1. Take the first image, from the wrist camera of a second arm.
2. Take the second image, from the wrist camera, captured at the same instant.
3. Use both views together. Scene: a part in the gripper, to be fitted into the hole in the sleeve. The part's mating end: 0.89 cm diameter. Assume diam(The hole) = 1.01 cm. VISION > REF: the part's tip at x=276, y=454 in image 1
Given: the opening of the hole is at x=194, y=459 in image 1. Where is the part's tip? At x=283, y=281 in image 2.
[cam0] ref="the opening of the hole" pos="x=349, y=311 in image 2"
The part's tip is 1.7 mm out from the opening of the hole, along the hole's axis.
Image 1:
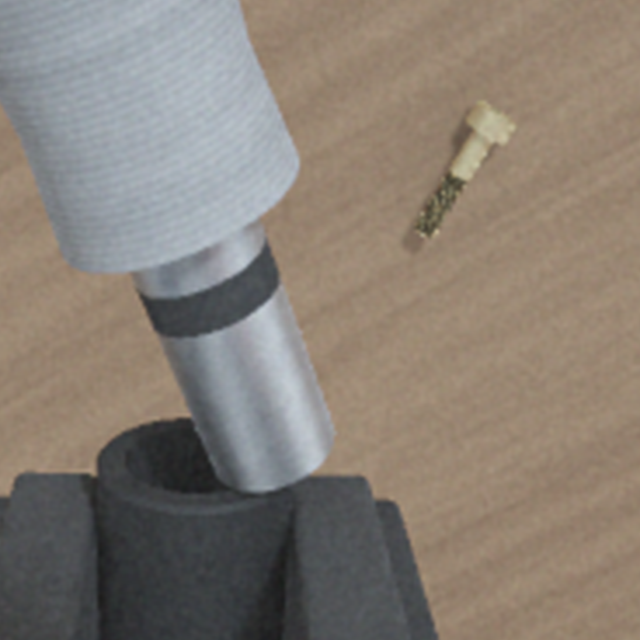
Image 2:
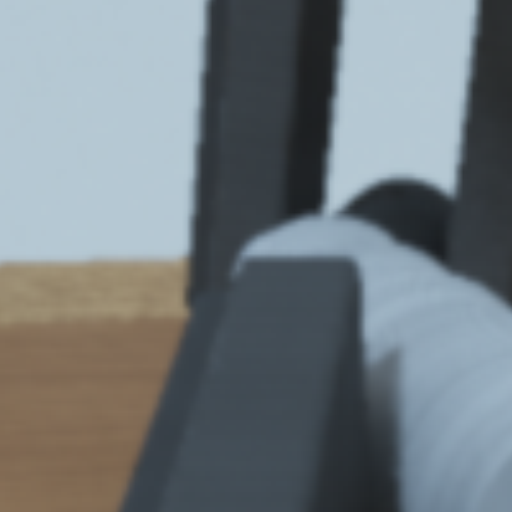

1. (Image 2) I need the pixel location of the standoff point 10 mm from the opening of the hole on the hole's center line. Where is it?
x=327, y=336
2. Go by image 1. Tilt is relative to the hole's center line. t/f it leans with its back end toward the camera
true
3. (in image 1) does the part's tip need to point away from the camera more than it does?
no
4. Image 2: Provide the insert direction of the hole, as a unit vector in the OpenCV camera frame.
[0.09, -0.28, 0.96]
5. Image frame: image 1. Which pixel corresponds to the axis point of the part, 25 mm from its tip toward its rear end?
x=145, y=121
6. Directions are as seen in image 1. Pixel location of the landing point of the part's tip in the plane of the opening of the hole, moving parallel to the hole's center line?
x=274, y=475
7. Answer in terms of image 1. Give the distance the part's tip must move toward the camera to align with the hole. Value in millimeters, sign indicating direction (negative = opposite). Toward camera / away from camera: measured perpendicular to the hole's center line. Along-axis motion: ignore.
-2
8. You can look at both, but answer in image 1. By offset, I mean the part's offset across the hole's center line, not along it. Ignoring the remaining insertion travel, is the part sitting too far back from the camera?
No.
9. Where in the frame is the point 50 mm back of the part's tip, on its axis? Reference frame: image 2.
x=420, y=395
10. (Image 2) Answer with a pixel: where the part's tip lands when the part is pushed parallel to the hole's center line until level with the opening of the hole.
x=287, y=277
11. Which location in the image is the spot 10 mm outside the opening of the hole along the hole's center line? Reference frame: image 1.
x=197, y=329
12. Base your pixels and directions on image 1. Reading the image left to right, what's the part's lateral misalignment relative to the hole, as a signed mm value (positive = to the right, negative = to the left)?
+6 mm
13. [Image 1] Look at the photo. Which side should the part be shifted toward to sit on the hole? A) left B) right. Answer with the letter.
A
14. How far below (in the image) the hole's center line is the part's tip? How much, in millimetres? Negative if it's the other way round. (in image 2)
-3
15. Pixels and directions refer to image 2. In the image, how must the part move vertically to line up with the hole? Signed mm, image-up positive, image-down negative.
-3 mm
